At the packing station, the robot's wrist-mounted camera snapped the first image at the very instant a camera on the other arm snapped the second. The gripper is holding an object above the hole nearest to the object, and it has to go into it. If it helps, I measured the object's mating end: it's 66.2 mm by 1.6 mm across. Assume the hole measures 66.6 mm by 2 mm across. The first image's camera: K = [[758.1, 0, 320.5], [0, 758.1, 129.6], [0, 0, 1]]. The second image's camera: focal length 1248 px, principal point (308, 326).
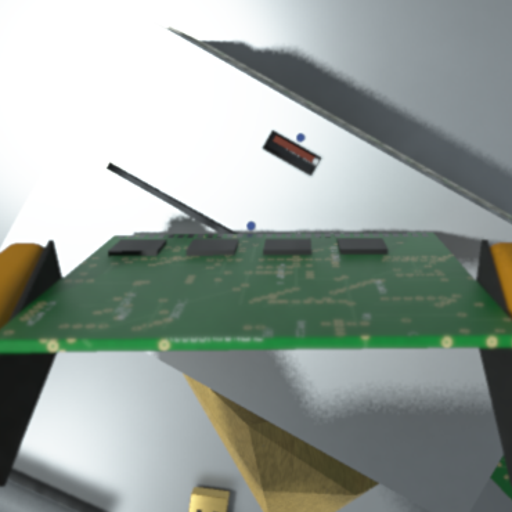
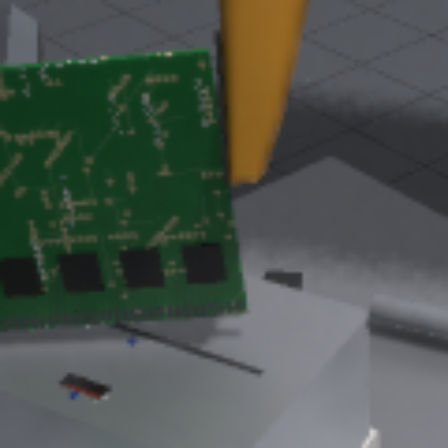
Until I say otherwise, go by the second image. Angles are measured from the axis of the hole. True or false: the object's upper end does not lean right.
true
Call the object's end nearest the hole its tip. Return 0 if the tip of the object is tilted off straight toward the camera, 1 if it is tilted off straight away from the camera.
0
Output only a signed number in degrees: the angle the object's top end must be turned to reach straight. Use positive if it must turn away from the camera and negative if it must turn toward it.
-2
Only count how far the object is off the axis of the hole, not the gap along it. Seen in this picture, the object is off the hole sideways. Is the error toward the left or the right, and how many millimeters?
Toward the left, 7.5 mm
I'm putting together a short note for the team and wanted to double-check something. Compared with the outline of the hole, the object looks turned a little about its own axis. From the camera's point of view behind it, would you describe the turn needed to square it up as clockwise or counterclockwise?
Clockwise
